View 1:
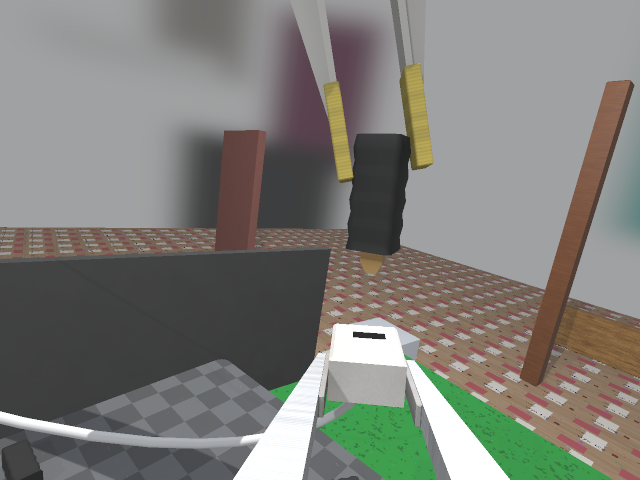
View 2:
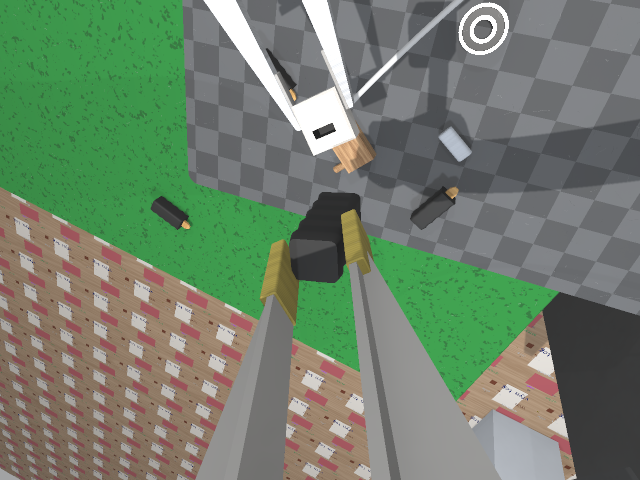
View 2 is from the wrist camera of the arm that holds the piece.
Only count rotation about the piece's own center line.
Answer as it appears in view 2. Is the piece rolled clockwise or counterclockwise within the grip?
Clockwise
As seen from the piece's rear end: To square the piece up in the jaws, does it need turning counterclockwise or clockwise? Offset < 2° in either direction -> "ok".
Counterclockwise
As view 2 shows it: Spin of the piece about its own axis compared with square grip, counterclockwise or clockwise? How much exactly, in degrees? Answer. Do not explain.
Clockwise, 23°
